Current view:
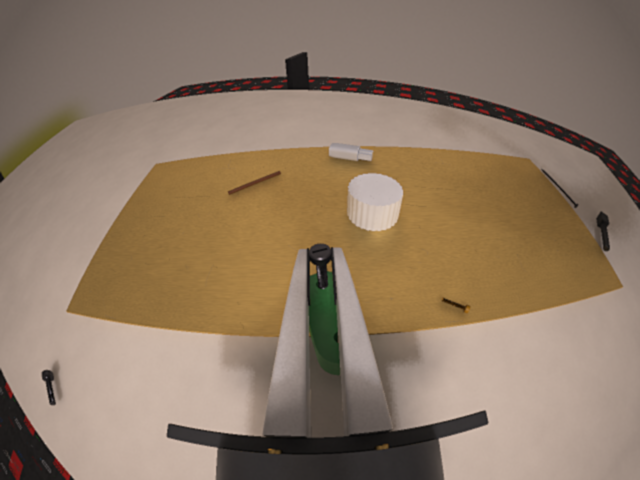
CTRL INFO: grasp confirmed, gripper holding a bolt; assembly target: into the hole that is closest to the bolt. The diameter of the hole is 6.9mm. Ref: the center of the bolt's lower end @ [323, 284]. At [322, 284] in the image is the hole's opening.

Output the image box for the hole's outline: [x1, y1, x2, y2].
[316, 279, 327, 289]
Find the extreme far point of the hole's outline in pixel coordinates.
[321, 279]
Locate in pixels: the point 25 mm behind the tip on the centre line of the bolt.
[320, 255]
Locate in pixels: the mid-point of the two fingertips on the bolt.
[320, 252]
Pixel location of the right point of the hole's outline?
[328, 283]
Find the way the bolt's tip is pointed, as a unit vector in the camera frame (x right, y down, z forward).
[0.07, 0.71, 0.70]
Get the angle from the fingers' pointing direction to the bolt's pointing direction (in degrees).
91 degrees
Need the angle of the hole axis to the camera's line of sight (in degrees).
34 degrees
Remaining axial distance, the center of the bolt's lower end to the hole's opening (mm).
0.3 mm
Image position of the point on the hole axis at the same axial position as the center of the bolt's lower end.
[322, 283]
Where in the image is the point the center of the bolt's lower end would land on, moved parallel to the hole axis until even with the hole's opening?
[323, 285]
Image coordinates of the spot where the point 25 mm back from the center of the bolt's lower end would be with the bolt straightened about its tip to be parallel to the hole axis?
[322, 257]
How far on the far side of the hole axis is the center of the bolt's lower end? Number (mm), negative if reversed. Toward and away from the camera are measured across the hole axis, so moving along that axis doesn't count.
-0.7
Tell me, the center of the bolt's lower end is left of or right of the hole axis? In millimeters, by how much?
right, 0.7 mm
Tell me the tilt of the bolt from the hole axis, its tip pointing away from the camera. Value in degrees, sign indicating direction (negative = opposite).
-3
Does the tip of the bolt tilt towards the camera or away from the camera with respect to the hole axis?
towards
